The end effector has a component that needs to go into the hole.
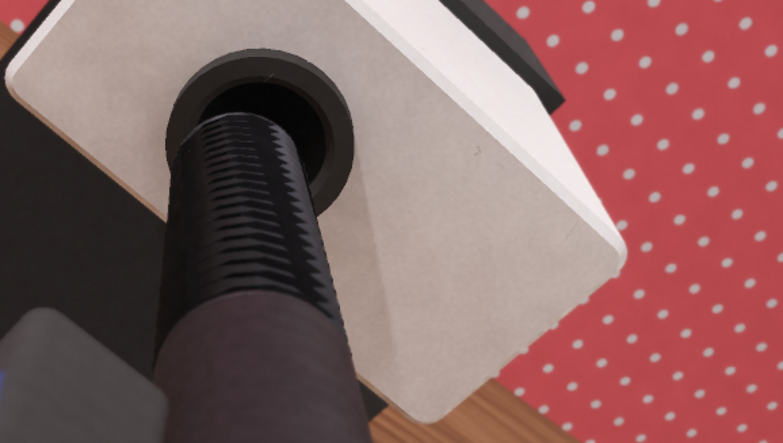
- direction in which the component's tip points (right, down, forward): [-0.02, -0.36, 0.93]
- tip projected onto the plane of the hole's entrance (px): (242, 146)
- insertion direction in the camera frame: [0.07, -0.41, 0.91]
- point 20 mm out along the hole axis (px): (251, 213)
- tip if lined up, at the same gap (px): (255, 175)
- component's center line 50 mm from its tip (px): (254, 388)
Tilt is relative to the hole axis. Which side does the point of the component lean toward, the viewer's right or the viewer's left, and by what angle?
The viewer's left, 5°
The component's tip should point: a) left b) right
b
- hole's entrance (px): (259, 148)
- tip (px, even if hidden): (237, 173)
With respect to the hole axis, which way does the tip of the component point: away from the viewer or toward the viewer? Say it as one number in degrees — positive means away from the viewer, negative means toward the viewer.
+4
